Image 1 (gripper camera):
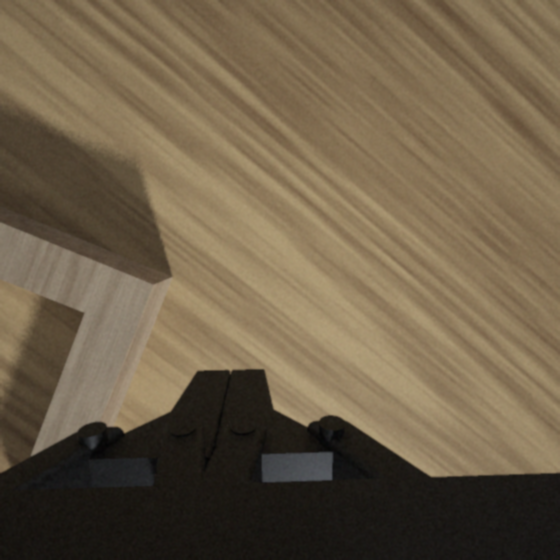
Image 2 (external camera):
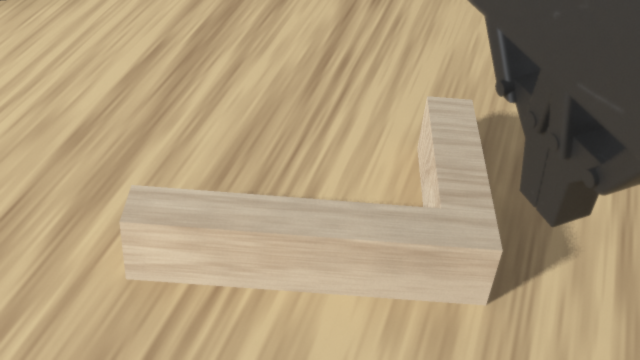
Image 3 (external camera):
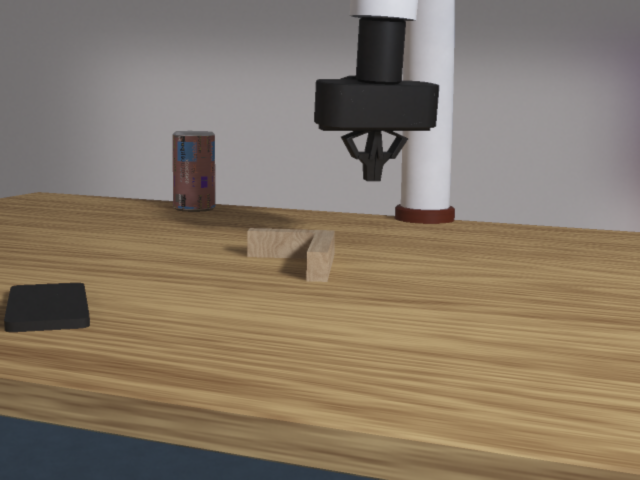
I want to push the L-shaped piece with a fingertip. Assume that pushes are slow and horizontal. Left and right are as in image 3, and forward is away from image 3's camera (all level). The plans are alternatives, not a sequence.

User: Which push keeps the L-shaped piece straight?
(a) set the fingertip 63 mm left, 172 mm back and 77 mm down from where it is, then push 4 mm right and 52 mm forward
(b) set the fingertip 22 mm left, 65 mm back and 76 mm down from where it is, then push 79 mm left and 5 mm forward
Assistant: (a)

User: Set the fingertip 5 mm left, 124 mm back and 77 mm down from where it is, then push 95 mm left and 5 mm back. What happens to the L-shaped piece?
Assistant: It slides, and turns clockwise by about 30° (seen from above).

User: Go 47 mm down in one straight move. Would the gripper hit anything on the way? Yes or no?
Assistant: No

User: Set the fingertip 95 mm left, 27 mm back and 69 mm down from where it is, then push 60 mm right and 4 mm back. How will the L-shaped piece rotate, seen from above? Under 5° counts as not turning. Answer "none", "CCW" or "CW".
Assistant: CW

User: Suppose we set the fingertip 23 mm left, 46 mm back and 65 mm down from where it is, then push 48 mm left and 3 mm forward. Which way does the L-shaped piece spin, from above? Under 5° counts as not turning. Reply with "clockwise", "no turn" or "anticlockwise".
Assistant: no turn

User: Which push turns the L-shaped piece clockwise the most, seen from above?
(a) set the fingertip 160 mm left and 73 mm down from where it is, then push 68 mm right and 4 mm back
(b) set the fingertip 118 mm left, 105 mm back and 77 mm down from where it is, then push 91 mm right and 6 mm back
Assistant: (a)
